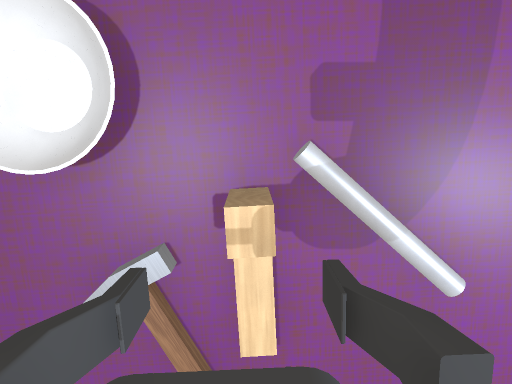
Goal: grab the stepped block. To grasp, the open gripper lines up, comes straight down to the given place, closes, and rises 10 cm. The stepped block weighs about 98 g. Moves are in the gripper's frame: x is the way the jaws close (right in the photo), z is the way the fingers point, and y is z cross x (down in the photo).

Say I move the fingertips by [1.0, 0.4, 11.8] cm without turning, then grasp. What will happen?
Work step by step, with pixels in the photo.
Open fingertips: [202, 227] and [303, 223]
Their height above the table: 2.3 cm
Way in: clear.
The fingers overlap it by 5.0 cm from their tips.
Width at the pads: 3.3 cm
Once gripped, the pads press on it head-on.
Weight: about 98 g
Center of mass: [252, 252], 2.1 cm horizontally from the middle of where it's gripped
The pads can hold that.
Answer: It's held firmly, and lifts cleanly.

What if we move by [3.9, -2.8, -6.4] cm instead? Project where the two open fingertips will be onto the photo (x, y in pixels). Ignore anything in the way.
[206, 297] and [503, 284]

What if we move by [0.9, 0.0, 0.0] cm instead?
[166, 287] and [339, 279]

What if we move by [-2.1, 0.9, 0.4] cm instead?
[111, 303] and [279, 295]

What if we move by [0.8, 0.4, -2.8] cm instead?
[149, 329] and [357, 320]

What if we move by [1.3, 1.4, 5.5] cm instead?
[195, 268] and [324, 263]

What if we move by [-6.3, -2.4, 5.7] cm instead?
[74, 216] and [206, 211]

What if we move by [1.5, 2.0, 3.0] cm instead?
[193, 294] and [337, 288]
